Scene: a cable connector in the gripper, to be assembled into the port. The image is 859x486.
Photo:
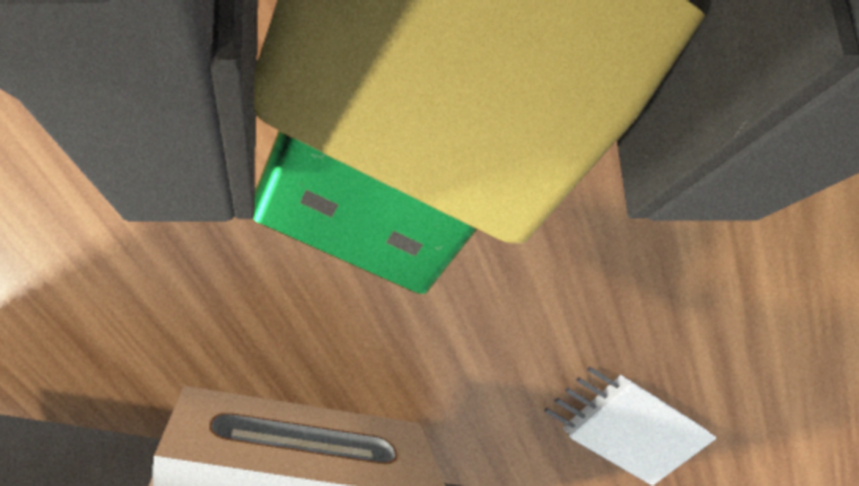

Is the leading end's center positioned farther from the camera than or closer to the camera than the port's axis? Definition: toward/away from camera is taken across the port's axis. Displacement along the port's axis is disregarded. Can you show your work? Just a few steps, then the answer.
Leading end at (340, 251), port at (303, 437)
Gap along the axis ≈ 20.7 mm
Pushed straight in, it lands at (303, 414)
Its miss has a component of 22.5 px farther from the camera
Scale that way ≈ 4.56 px/mm
Offset = 22.5 / 4.56 = 4.9 mm
Answer: farther

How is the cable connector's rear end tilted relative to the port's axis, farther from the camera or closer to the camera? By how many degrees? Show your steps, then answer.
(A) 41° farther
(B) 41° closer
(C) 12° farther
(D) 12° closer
If it were straight, the cable connector would be seen about 78° from end-on
It's seen about 66° from end-on
Its rear end leans 78 - 66 = 12° closer to the camera, so its leading end points farther from the camera
Answer: D

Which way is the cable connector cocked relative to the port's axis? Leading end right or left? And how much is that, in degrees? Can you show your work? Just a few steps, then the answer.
Leading end at (340, 251)
20 mm back along its center line: (469, 30)
If it were straight, that would be at (396, 9)
The difference has a component of 73.2 px right
At about 12.84 px/mm, that's 73.2 / 12.84 = 5.7 mm
Its rear end leans asin(5.7 / 20) = 17° that way, so its leading end points left
Answer: left, 17°

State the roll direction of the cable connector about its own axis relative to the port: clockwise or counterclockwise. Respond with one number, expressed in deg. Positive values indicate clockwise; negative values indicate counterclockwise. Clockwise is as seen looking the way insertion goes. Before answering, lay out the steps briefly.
Across its leading end, its midline runs from (247, 209) to (425, 289)
Matched to the port, that would run from (248, 208) to (426, 290)
So it's rolled about 1° counterclockwise
Answer: -1

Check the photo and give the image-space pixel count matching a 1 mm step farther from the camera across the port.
4.9

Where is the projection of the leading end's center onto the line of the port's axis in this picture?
(344, 264)

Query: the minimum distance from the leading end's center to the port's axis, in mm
5.0 mm
